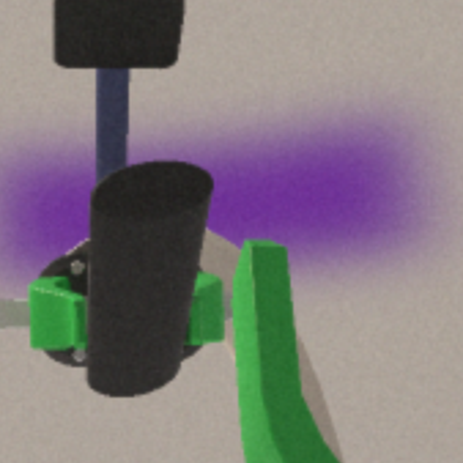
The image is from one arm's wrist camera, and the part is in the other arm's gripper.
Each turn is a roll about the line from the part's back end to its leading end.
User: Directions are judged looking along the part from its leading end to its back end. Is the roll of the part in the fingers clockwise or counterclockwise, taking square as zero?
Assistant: counterclockwise
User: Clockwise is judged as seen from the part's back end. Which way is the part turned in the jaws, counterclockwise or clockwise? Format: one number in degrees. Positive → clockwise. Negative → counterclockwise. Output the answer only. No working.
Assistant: 12
